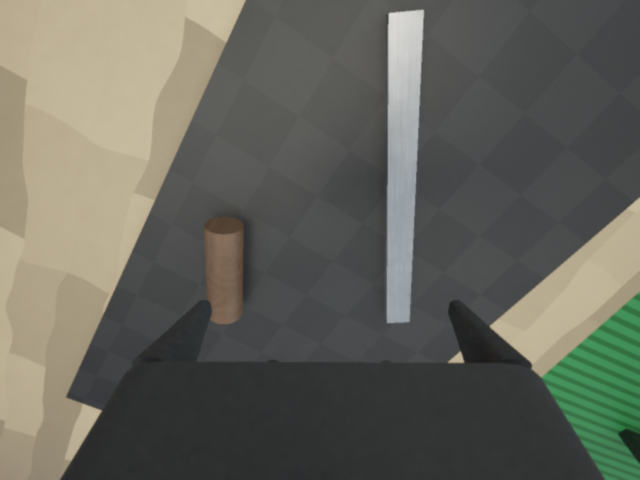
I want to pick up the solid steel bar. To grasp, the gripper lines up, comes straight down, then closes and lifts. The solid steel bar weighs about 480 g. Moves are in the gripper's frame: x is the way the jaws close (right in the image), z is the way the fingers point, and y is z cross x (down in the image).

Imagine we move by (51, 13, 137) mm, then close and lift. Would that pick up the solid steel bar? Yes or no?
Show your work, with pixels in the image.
Open fingertips: (326, 208) and (460, 207)
Their height above the table: 5 mm
Way in: clear.
The fingers overlap it by 7 mm from their tips.
Width at the pads: 20 mm
Once gripped, the pads press on it head-on.
Weight: about 480 g
Center of mass: (399, 197), 9 mm horizontally from the middle of where it's gripped
The pads can hold that.
Answer: Yes
